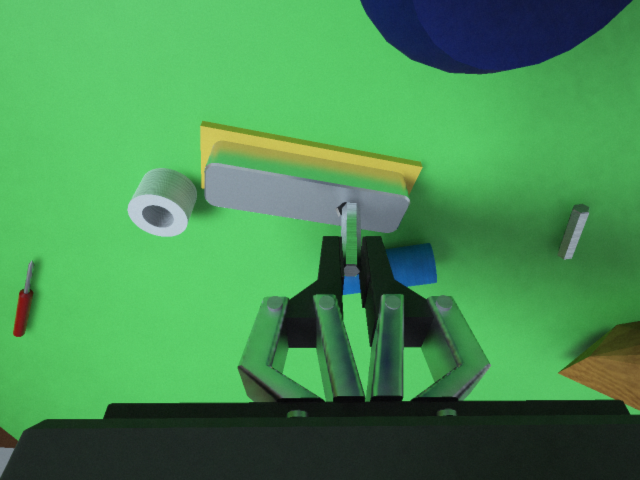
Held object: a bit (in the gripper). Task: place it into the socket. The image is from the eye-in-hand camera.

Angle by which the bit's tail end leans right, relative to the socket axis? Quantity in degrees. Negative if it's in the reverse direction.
-3
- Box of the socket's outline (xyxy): [338, 203, 356, 217]
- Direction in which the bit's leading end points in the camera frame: [0.06, -0.71, 0.70]
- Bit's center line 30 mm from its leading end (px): (350, 261)
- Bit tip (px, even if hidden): (351, 208)

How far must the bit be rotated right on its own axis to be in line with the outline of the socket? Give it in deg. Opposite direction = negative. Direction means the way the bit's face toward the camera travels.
11

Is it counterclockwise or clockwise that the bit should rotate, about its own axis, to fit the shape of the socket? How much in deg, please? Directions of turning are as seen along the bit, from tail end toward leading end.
Clockwise, 11°

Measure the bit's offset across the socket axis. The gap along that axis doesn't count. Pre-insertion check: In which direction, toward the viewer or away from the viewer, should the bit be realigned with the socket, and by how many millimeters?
Away from the viewer, 1.5 mm
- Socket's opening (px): (347, 210)
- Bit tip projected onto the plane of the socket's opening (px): (351, 207)

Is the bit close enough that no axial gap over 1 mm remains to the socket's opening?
Yes
